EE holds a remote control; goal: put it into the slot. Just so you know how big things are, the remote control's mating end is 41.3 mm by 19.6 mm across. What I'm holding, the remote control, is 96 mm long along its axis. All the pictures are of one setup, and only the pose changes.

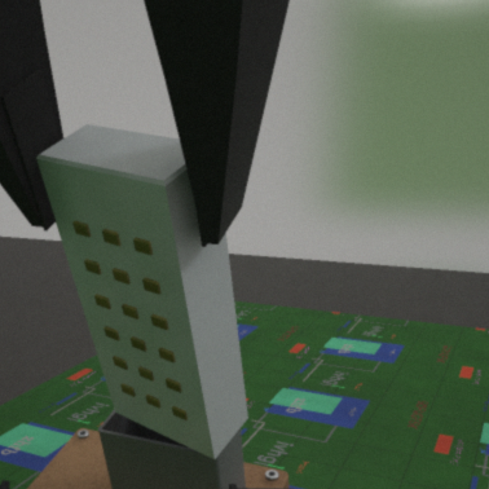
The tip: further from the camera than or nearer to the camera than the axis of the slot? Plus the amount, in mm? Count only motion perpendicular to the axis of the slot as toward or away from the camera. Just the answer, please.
nearer, 3 mm

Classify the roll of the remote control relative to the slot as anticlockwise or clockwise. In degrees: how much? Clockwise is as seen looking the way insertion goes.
clockwise, 13°

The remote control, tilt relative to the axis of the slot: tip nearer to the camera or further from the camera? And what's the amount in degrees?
further, 10°

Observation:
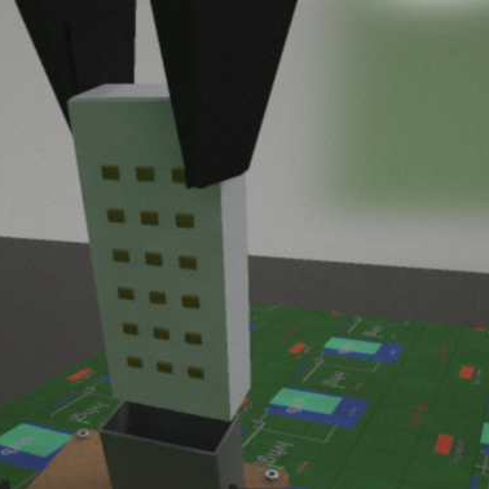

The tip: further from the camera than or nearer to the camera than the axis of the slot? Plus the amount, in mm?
nearer, 1 mm

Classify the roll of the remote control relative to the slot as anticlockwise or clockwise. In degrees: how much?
anticlockwise, 1°

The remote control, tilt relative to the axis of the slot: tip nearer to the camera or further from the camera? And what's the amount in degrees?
0°
